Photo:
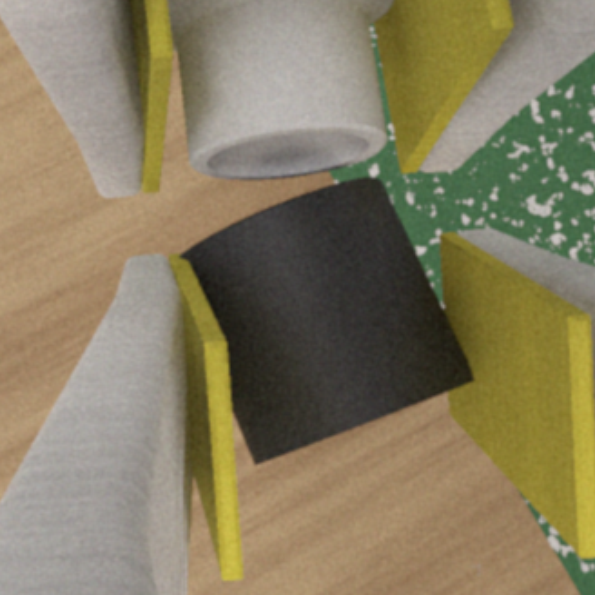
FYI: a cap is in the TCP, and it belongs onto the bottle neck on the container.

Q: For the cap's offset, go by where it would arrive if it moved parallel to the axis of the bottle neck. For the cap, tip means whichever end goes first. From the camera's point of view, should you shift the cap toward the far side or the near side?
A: The near side
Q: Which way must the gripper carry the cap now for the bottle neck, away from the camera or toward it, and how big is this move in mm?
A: Toward the camera, 14 mm.
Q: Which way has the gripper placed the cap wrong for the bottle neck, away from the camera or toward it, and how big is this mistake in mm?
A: Away from the camera, 14 mm.
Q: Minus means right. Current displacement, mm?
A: 2 mm
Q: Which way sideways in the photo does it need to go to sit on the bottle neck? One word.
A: right
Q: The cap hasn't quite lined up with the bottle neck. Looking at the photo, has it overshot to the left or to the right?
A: It has overshot to the left.
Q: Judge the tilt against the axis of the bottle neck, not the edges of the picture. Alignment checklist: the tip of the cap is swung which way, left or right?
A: left
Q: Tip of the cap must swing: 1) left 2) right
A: 2
